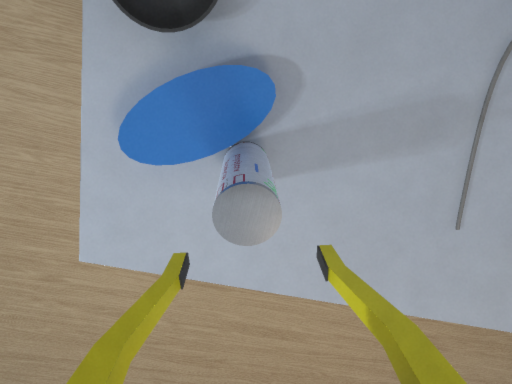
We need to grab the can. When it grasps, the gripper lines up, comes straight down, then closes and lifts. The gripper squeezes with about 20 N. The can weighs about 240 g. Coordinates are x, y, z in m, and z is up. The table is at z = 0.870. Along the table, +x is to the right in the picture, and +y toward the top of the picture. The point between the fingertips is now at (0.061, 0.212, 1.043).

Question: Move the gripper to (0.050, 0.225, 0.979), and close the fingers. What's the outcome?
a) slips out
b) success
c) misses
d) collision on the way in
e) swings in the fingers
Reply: b

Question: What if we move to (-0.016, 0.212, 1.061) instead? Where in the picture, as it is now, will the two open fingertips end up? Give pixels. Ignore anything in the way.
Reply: (50, 279) and (193, 271)

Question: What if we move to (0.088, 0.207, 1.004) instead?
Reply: (234, 233) and (339, 227)
